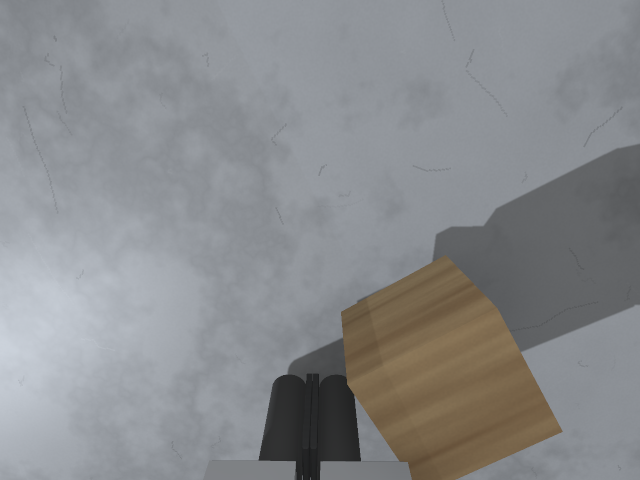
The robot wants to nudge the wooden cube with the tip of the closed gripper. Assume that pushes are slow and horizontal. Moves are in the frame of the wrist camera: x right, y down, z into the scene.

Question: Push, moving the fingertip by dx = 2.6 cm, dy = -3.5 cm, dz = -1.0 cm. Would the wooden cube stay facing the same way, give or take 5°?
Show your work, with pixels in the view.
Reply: The push goes from (313, 391) to (388, 300).
In the view, it goes mostly up.
The center of mass is at (435, 362). Projected to the push's height, it's at (422, 336).
The push's line passes left of the center of mass.
Pushing up, left of the center of mass, turns it clockwise.
Answer: No

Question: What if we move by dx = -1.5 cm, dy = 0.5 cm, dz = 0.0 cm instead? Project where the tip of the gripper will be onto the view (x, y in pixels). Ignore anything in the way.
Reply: (270, 404)
